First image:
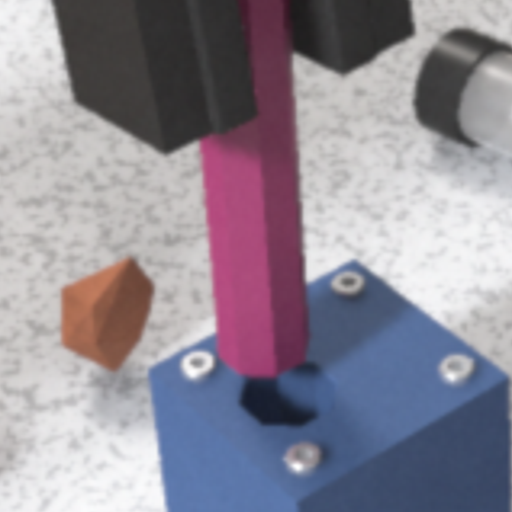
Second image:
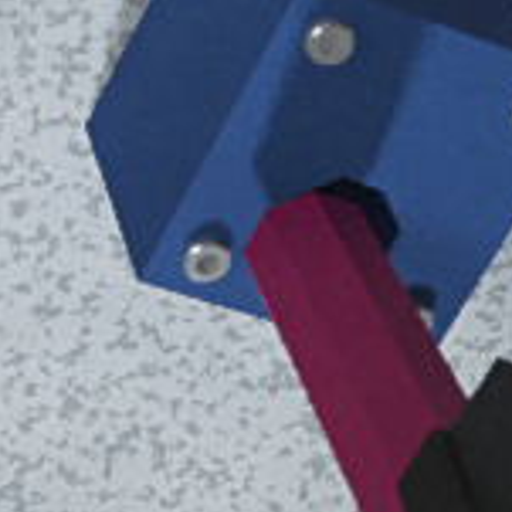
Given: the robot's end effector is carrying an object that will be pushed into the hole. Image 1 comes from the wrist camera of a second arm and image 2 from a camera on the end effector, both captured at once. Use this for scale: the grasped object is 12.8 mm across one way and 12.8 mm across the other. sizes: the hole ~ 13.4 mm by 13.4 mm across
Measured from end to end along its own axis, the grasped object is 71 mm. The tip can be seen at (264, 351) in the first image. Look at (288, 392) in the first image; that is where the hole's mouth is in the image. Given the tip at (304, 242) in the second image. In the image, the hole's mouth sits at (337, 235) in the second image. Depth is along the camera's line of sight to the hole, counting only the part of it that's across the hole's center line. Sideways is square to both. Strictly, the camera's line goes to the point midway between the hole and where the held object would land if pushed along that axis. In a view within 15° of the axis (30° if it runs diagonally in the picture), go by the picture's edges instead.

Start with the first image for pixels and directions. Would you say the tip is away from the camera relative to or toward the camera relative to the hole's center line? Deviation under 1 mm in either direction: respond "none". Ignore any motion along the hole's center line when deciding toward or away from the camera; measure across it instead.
away

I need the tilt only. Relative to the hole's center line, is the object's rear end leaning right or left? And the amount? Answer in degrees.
right, 1°

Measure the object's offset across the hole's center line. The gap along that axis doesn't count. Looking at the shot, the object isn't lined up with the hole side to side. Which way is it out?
Left

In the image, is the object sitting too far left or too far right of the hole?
Left
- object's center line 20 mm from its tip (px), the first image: (256, 243)
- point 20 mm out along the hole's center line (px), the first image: (279, 286)
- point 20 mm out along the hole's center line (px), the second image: (400, 356)
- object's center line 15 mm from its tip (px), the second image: (350, 332)
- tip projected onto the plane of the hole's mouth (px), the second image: (293, 219)
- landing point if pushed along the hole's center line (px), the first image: (266, 372)

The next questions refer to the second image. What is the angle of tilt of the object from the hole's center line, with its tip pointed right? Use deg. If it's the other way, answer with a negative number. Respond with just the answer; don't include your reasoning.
-1
